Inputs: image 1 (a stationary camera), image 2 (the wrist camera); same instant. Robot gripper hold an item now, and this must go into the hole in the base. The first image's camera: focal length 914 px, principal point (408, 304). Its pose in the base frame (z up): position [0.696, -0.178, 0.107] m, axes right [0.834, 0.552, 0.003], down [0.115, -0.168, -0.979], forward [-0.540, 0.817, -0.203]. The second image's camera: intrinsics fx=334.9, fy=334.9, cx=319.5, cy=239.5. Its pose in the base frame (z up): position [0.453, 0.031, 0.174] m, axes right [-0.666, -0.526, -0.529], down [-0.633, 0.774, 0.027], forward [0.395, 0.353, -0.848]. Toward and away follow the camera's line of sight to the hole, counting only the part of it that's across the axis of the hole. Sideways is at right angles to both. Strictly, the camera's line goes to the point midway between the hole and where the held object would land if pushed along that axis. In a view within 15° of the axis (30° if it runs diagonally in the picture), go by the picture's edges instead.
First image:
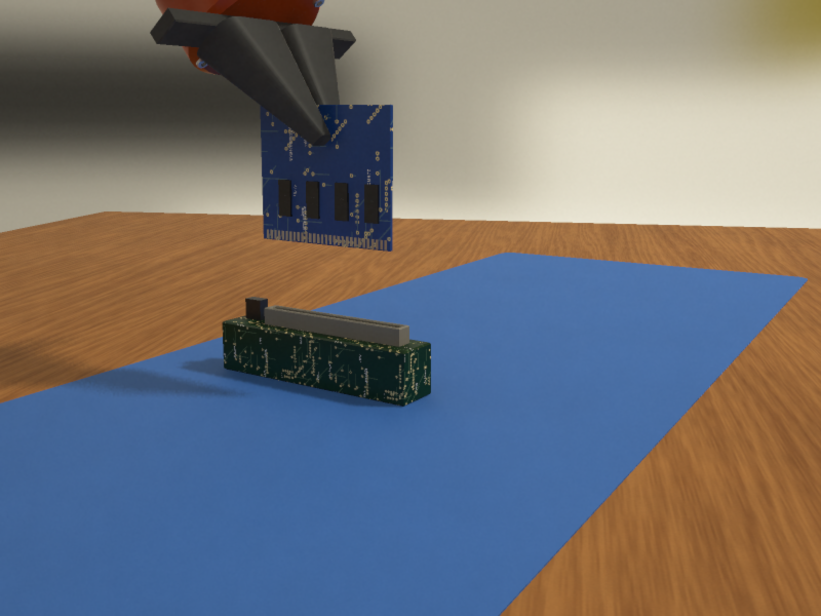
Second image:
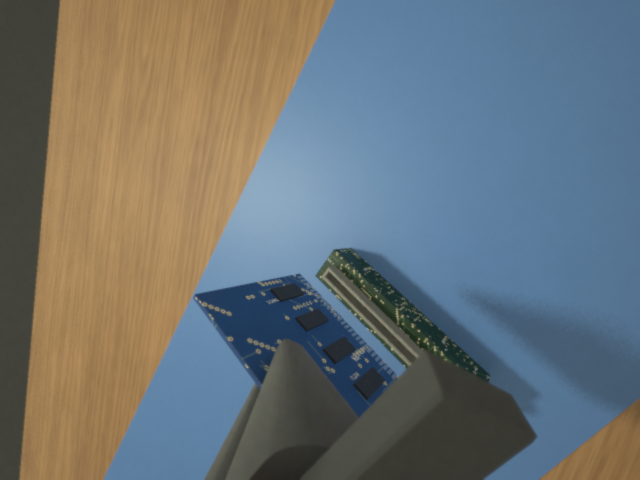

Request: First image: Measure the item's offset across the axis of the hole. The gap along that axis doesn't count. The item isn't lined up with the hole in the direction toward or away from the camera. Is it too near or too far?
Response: Too near
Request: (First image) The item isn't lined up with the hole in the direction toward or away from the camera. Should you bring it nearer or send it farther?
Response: Farther
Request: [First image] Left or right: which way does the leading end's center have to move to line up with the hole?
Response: right
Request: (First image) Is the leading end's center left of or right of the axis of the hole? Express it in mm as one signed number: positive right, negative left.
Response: -3.0
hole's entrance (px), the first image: (333, 316)
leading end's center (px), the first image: (325, 244)
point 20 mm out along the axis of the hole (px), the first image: (333, 266)
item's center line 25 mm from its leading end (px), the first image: (324, 179)
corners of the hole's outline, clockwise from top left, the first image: (270, 307), (275, 306), (403, 325), (398, 327)
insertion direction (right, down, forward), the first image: [0.00, 0.98, 0.20]
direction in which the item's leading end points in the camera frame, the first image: [-0.01, 0.98, 0.20]
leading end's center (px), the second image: (350, 328)
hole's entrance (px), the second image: (373, 320)
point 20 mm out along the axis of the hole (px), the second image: (354, 331)
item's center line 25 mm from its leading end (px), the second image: (316, 348)
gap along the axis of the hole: 29.4 mm
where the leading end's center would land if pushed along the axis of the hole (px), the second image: (379, 312)
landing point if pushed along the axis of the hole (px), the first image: (326, 318)
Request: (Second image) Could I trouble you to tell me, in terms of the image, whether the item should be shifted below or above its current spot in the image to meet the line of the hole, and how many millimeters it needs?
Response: Below, 1.7 mm
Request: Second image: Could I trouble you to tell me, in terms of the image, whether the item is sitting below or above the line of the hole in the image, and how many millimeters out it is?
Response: Above, 1.7 mm
